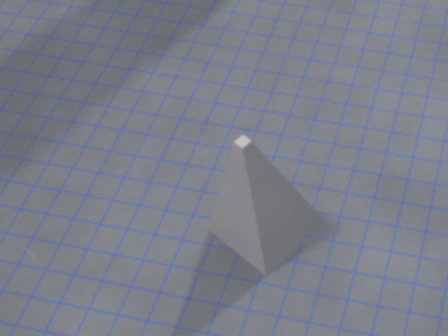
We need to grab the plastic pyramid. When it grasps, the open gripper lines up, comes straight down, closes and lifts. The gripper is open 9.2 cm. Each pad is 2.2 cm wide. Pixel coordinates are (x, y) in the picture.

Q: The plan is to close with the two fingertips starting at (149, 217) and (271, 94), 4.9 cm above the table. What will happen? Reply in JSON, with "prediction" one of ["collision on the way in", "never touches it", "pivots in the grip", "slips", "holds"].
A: {"prediction": "never touches it"}
